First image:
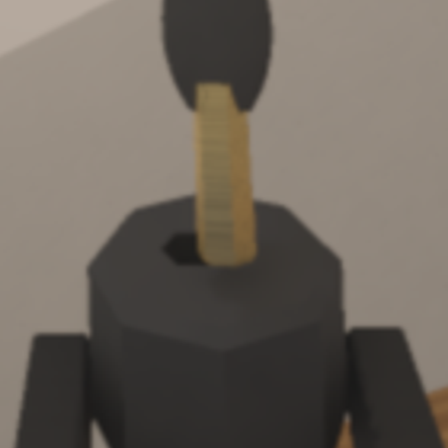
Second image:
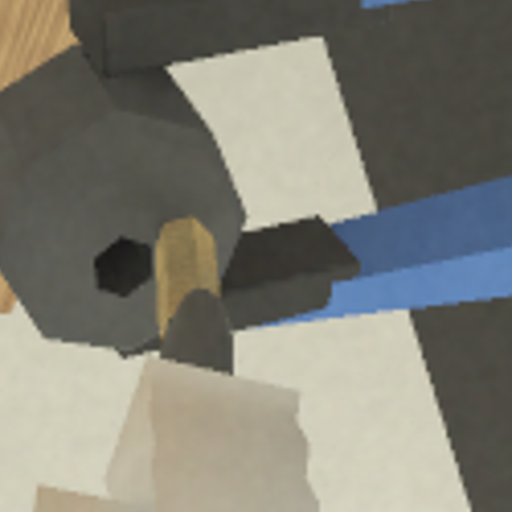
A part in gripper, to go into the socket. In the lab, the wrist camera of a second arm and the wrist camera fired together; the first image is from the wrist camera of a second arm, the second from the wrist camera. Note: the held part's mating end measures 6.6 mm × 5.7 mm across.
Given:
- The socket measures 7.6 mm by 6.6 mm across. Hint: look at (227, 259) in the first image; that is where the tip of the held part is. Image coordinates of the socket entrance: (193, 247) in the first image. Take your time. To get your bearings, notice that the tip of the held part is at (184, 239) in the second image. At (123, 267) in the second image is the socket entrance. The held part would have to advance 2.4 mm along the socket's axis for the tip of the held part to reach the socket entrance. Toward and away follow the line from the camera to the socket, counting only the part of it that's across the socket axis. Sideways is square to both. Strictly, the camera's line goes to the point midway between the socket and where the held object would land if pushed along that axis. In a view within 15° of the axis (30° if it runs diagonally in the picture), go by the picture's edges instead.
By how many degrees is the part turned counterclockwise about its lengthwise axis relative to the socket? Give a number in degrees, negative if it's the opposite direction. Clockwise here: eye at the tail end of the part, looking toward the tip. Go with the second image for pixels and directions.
-18
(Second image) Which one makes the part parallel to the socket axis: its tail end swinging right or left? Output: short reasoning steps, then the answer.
Tip at (184, 239)
30 mm back along its center line: (197, 414)
If it were straight, that would be at (284, 403)
The difference has a component of 81.0 px left
At about 10.81 px/mm, that's 81.0 / 10.81 = 7.5 mm
Its tail end leans asin(7.5 / 30) = 14° that way, so its tip points right
Answer: right
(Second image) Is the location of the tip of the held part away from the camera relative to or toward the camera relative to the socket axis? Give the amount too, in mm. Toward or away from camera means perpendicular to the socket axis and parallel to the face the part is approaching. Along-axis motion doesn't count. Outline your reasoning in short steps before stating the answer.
The second image: tip at (184, 239), socket at (123, 267)
The first image: tip at (227, 259), socket at (193, 247)
Let g be the gap along the axis, d the offset away from the second image's camera, and s the offset to the right in the second image
s ≈ 7.3 mm
In the second image it looks 0.7 mm out along the axis: 0.57 g + 0.82 d - 0.04 s = 0.7
In the first image it looks -1.1 mm out along the axis: 0.87 g - 0.22 d - 0.45 s = -1.1
Solving: g = 2.4 mm, d = -0.5 mm
Answer: 0.5 mm toward
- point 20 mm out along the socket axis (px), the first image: (187, 74)
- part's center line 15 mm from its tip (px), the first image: (220, 110)
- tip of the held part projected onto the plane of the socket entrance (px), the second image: (177, 228)
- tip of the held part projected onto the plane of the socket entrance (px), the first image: (227, 281)
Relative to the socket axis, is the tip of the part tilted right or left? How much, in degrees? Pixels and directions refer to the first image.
0°
